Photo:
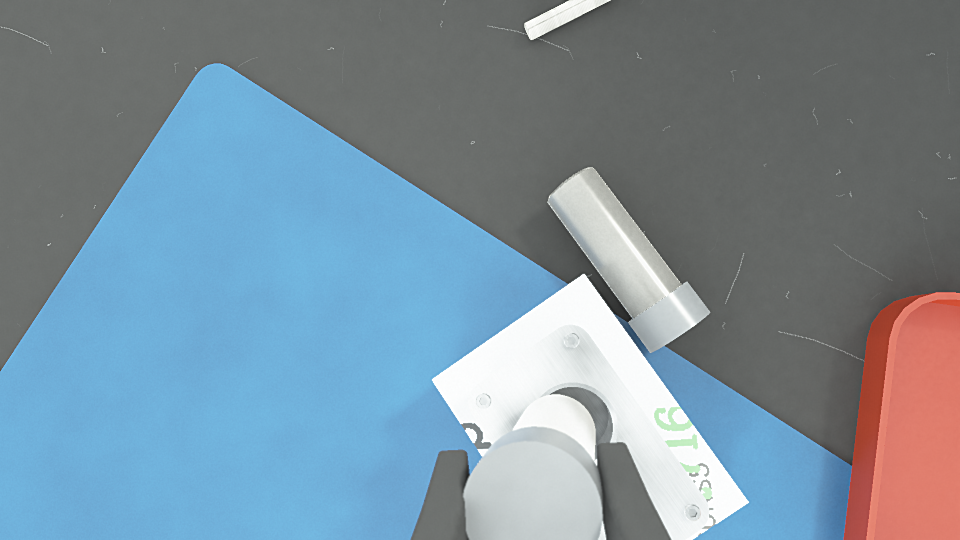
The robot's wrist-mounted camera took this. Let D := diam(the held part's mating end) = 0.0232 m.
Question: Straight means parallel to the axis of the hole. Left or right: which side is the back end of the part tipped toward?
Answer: Left

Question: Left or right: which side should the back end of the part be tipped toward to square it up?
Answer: Right

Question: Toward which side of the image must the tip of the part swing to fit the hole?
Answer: Left

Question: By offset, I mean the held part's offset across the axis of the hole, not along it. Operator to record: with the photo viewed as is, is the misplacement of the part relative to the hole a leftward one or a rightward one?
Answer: Leftward

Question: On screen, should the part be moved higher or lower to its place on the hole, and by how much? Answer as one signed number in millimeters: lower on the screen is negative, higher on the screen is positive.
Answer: +1.4 mm

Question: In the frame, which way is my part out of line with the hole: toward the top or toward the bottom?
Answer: bottom

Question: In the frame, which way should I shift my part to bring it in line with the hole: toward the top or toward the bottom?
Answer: top

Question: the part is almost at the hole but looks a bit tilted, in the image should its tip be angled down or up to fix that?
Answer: its tip should be angled down.
